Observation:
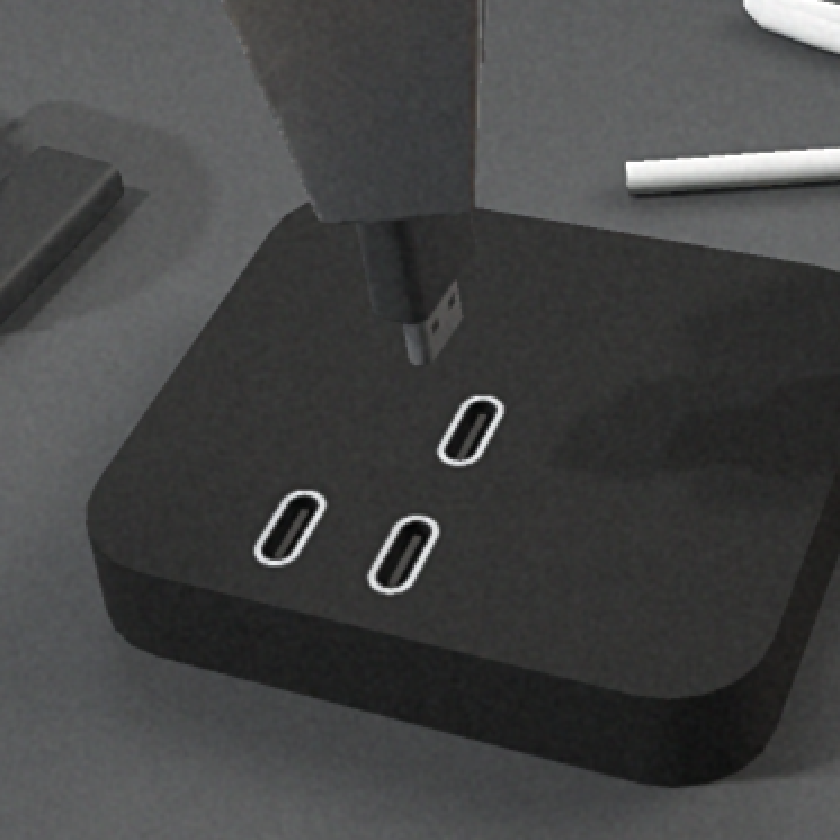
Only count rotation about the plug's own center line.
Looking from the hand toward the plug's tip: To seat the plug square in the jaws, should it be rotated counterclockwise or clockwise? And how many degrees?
Counterclockwise, 22.3°
